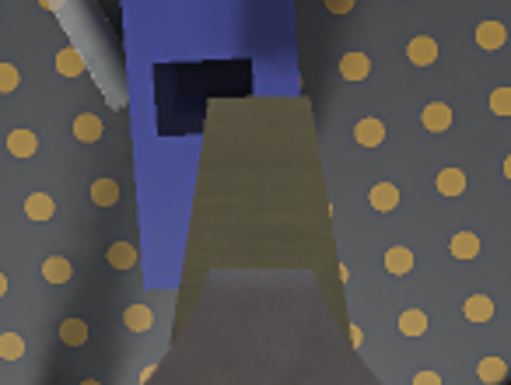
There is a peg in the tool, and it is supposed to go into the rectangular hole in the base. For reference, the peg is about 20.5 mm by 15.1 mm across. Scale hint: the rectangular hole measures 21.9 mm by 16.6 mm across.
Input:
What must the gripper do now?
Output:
Swing the peg's back end 5 degrees up in the image, pivoting on its leading end. Twist it 3 degrees counterclockwise, as seen from its back end. Shift the peg 12.4 mm left and 4.2 mm up in the image. Then slide it straight in.
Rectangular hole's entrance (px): (204, 97)
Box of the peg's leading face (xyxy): [213, 99, 305, 162]
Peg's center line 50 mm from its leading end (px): (260, 230)
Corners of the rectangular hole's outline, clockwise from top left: (151, 63), (251, 57), (256, 131), (157, 137)
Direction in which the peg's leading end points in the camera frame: [-0.01, -0.22, 0.98]
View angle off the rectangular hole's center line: 12 degrees
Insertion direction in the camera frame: [0.01, -0.14, 0.99]
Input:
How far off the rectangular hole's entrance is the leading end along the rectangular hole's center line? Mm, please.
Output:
Can't tell exactly from nearly end-on: about 0 to 22 mm. A side view would help.
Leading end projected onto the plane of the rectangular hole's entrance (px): (260, 116)
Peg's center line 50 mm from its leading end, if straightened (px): (254, 205)
